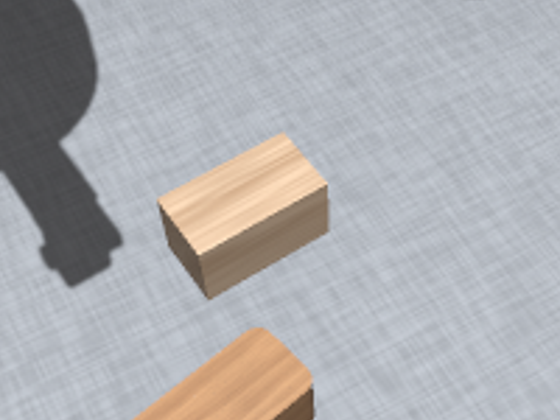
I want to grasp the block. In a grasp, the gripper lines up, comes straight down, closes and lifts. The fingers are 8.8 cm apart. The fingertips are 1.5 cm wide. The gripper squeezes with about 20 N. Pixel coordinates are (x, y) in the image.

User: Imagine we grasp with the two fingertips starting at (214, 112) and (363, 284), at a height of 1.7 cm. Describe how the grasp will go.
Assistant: It's held firmly, and lifts cleanly.
